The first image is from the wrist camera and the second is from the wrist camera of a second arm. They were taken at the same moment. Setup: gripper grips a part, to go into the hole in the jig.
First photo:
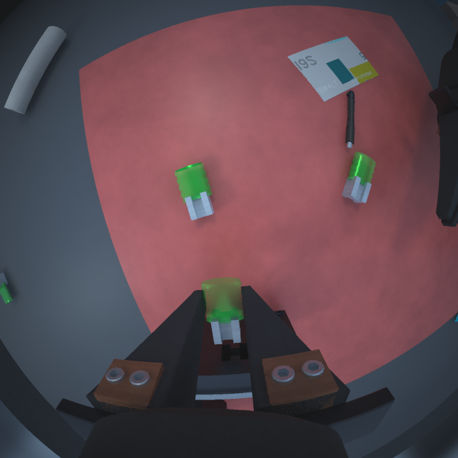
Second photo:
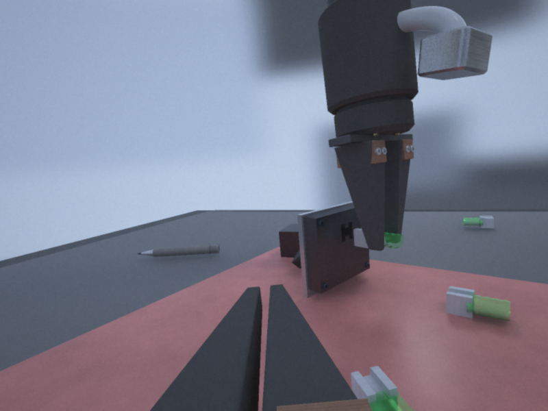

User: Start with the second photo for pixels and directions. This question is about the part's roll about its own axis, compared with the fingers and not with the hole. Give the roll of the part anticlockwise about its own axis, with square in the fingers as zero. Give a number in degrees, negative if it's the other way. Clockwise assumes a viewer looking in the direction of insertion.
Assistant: 0
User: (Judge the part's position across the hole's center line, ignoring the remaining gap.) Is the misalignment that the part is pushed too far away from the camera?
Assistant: Yes
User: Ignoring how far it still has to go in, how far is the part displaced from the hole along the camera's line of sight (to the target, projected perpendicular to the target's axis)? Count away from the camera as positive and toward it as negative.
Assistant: +4.3 mm
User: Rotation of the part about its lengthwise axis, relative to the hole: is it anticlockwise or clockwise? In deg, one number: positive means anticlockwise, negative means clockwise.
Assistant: 0
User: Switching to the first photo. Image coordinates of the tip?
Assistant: x=227, y=336
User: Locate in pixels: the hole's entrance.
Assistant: x=235, y=351
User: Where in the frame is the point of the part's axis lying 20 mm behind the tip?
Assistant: x=224, y=309
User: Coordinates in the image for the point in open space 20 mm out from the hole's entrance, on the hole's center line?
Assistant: x=232, y=326
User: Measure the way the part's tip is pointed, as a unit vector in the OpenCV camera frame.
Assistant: [0.10, 0.99, 0.13]
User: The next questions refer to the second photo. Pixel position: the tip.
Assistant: x=358, y=235
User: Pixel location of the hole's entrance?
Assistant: x=347, y=231
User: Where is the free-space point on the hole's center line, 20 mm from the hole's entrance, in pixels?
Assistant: x=365, y=234
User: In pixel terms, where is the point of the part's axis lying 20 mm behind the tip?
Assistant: x=377, y=238
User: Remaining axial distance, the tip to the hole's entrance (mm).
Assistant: 10.7 mm
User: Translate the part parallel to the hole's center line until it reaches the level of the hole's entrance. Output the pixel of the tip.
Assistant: x=349, y=234
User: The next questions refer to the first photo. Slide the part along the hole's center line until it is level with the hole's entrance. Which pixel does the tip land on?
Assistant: x=229, y=349
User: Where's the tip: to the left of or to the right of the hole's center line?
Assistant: Left
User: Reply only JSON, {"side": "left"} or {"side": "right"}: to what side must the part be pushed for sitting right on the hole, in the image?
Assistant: {"side": "right"}
